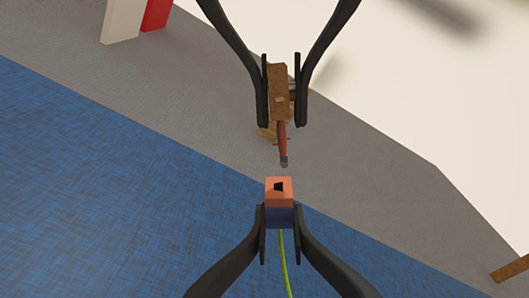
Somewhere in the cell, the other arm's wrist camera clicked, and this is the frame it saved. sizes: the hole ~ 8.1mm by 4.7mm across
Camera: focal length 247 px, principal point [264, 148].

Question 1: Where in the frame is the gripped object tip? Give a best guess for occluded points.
[284, 166]
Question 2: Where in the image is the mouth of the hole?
[278, 186]
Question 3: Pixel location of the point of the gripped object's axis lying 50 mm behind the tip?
[276, 67]
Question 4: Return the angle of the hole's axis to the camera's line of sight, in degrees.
50 degrees
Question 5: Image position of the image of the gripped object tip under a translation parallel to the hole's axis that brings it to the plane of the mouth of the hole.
[284, 183]
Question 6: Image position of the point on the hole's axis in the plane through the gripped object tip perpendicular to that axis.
[278, 169]
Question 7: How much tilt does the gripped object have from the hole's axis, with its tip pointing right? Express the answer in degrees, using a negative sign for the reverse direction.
4
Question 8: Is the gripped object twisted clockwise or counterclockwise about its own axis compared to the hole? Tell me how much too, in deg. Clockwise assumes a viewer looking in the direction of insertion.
Unclear from this view: somewhere between 16 degrees clockwise and 12 degrees counterclockwise. A closer look or another angle would help.
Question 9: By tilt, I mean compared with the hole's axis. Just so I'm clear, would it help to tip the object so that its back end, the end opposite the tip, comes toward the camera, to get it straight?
Yes
